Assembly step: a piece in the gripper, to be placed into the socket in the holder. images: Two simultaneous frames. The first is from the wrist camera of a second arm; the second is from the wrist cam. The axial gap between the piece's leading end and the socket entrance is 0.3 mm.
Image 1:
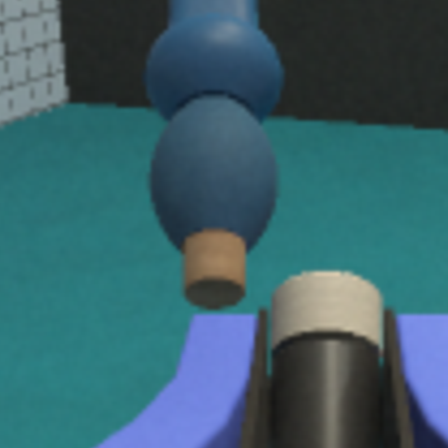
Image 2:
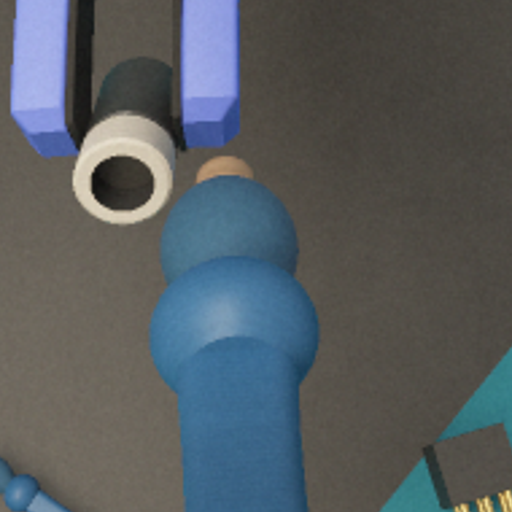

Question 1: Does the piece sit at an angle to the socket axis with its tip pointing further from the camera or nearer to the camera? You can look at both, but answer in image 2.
nearer
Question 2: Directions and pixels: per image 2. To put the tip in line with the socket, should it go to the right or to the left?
left
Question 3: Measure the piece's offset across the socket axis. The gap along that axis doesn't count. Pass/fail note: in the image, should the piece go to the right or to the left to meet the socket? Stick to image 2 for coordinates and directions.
To the left
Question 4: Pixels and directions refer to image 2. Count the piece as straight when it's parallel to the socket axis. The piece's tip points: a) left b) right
a
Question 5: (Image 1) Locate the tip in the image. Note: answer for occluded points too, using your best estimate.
(214, 293)
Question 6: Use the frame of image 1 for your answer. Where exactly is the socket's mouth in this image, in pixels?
(326, 296)
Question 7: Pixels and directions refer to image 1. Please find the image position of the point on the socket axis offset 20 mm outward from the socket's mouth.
(326, 112)
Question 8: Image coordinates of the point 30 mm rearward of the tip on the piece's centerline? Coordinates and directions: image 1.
(213, 34)
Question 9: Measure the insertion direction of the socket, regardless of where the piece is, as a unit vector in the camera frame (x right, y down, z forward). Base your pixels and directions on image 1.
[0.00, 0.88, -0.48]
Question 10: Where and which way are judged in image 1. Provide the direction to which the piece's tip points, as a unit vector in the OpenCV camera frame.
[0.04, 0.86, -0.52]
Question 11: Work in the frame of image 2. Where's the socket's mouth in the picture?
(122, 183)
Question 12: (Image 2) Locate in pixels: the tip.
(225, 180)
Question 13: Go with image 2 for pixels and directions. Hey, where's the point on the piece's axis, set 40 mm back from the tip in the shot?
(244, 480)
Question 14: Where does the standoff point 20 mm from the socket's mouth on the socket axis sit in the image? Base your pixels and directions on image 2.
(99, 297)
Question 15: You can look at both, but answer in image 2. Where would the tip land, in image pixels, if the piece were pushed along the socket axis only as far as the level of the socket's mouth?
(225, 178)
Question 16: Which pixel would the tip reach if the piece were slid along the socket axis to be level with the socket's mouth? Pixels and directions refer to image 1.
(214, 296)
